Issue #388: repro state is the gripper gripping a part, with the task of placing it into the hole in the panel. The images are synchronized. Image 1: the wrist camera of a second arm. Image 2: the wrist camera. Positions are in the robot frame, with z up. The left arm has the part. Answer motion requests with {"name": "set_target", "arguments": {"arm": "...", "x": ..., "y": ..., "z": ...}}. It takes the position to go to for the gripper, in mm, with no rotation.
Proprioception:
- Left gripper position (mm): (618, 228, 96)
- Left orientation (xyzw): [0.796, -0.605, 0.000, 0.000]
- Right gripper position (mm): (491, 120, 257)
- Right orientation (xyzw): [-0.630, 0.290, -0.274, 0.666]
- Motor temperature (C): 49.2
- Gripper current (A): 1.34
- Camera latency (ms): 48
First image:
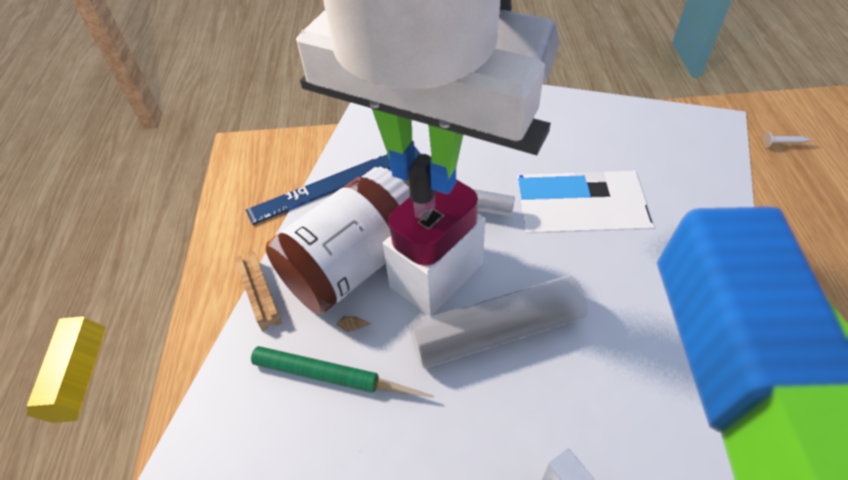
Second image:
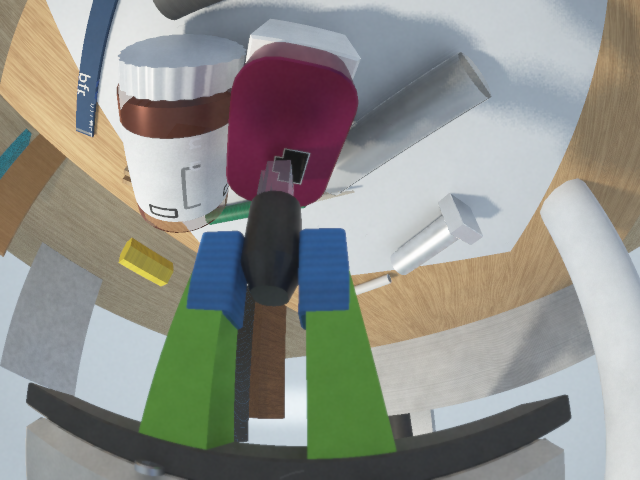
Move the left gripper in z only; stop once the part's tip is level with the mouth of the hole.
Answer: {"name": "set_target", "arguments": {"arm": "left", "x": 618, "y": 228, "z": 92}}

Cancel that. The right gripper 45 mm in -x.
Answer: {"name": "set_target", "arguments": {"arm": "right", "x": 446, "y": 120, "z": 257}}
